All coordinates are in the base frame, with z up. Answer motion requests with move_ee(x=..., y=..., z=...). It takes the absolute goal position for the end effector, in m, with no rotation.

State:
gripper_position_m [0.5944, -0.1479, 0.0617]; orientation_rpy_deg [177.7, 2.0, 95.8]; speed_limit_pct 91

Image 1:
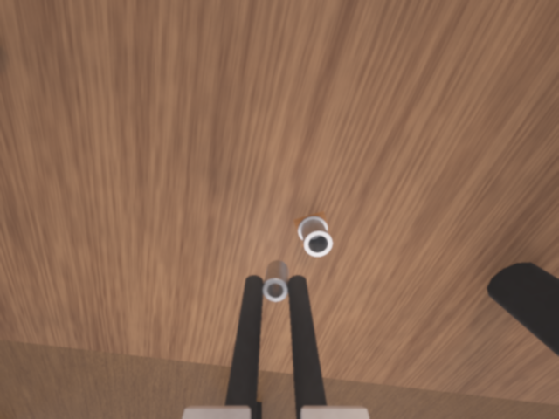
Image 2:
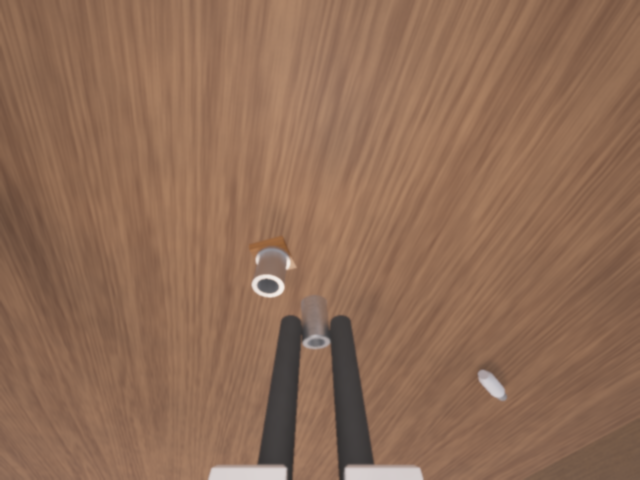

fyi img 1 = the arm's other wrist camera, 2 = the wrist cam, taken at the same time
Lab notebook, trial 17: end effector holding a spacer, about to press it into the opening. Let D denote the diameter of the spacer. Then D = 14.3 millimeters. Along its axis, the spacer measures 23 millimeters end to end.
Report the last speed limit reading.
91%
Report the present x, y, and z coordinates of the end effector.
[0.5944, -0.1479, 0.0617]
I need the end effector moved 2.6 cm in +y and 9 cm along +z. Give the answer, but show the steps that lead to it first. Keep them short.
Now at [0.5944, -0.1479, 0.0617]
Move by [0.0000, 0.0260, 0.0900]
x: 0.5944 + 0.0000 = 0.5944
y: -0.1479 + 0.0260 = -0.1219
z: 0.0617 + 0.0900 = 0.1517
=> move_ee(x=0.5944, y=-0.1219, z=0.1517)
